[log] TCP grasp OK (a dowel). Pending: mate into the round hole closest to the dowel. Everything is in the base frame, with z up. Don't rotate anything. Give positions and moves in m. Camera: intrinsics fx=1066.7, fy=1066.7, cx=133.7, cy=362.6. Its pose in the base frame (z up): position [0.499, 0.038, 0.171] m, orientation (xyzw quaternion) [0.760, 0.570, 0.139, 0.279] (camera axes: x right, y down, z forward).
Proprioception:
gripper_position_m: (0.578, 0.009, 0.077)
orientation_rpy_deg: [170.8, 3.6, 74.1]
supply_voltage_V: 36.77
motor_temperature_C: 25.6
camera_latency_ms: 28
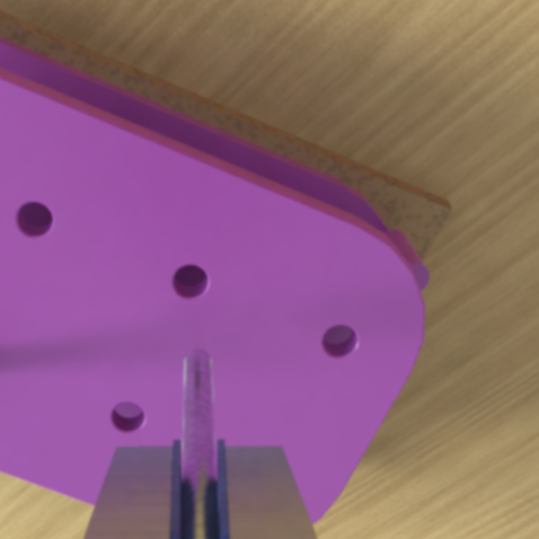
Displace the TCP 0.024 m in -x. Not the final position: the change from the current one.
(-0.024, 0.000, 0.000)
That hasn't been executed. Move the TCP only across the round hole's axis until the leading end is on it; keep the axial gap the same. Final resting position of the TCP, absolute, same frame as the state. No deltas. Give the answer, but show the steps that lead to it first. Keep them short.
Now at (0.578, 0.009, 0.077)
Move by (-0.008, 0.001, -0.001)
x: 0.578 - 0.008 = 0.570
y: 0.009 + 0.001 = 0.010
z: 0.077 - 0.001 = 0.076
Answer: (0.570, 0.010, 0.076)
